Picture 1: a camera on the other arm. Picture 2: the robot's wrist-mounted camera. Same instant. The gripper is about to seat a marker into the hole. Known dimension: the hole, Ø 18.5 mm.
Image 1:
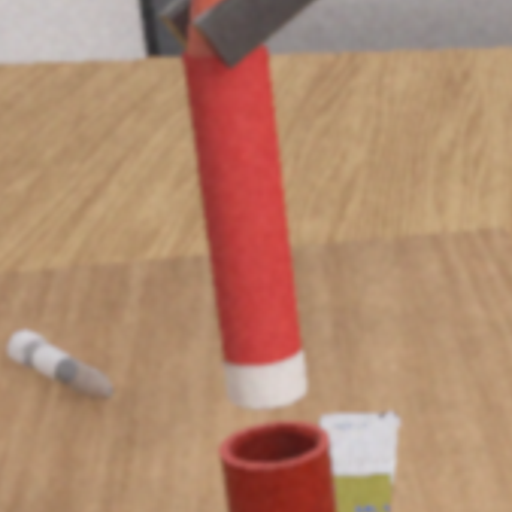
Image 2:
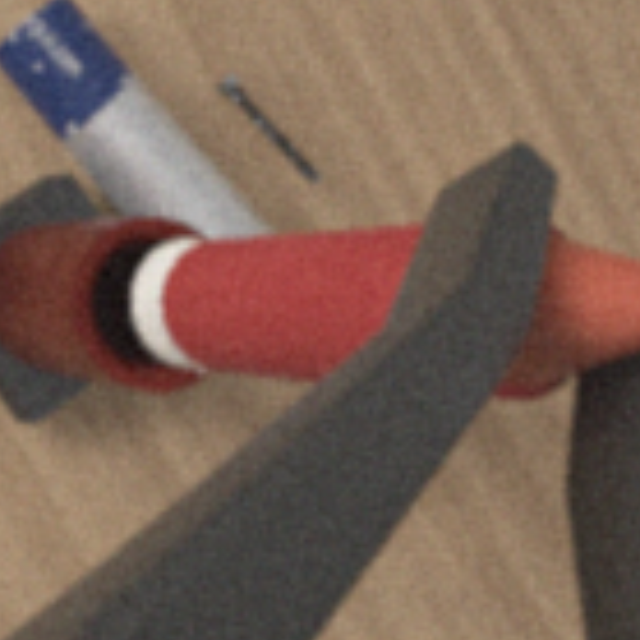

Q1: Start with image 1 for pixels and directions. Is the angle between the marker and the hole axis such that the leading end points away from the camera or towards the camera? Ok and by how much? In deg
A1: 0.2° towards
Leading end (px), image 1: (267, 396)
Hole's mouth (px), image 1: (274, 443)
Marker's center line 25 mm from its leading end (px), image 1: (254, 287)
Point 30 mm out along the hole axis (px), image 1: (259, 316)
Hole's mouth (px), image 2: (157, 304)
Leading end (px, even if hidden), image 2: (190, 304)
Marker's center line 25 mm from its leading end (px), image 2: (274, 306)
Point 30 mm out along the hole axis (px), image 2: (248, 308)
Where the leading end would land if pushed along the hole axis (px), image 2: (158, 302)
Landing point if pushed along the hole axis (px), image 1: (273, 443)
